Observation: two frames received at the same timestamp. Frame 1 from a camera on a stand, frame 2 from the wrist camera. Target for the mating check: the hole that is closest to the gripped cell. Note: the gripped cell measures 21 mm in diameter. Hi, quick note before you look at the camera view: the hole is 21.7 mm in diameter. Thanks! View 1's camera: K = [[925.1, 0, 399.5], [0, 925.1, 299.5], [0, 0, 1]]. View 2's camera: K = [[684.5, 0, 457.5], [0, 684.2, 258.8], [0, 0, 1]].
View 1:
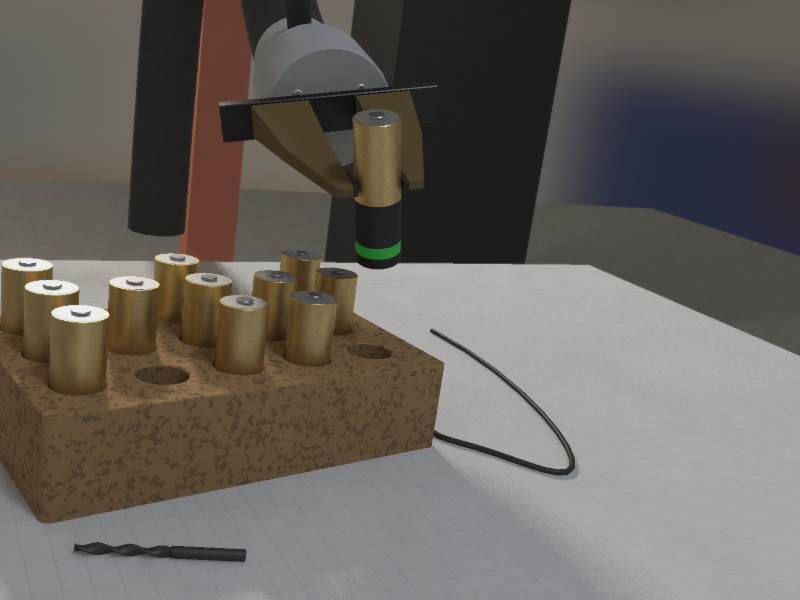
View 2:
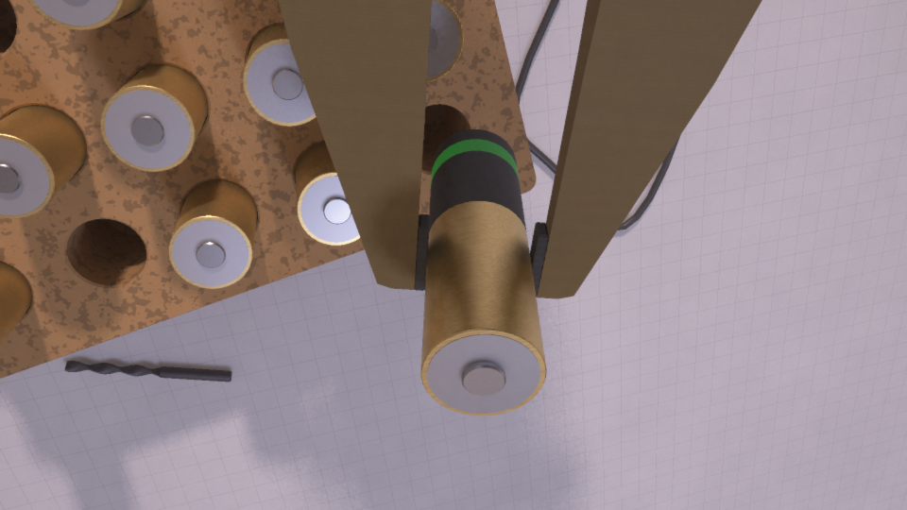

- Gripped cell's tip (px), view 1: x=378, y=259
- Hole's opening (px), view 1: x=369, y=350
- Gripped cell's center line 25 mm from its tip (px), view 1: x=377, y=211
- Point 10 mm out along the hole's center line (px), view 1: x=371, y=330
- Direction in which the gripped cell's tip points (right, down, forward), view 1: [0.00, 0.85, 0.53]
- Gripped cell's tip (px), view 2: x=474, y=166
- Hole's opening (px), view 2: x=438, y=139
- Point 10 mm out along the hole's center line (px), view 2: x=445, y=148
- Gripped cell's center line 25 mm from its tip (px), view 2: x=476, y=223
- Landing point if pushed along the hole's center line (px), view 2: x=438, y=124
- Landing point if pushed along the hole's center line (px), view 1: x=366, y=347
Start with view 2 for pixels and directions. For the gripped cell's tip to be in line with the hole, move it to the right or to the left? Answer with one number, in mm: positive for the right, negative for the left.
-0.2
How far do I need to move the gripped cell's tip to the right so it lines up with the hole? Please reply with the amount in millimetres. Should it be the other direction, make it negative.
-0.2
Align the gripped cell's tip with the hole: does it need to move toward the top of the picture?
No
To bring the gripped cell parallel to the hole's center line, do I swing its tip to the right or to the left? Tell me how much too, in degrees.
12 deg left
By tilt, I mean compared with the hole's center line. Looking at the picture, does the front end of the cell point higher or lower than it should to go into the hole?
higher
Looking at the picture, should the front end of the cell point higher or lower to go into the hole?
lower
